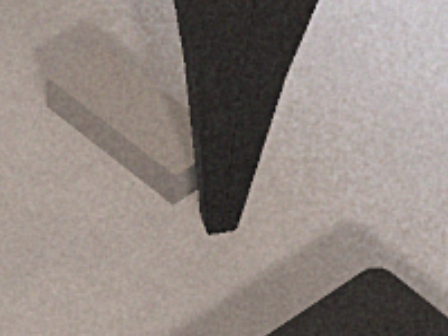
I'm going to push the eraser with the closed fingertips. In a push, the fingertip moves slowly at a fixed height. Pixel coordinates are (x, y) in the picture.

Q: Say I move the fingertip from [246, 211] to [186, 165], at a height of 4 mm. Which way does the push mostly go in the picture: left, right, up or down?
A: left

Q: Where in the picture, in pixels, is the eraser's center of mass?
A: [135, 122]

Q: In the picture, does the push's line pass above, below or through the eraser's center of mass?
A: Through it

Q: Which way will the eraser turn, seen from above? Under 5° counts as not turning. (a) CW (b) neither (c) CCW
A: b
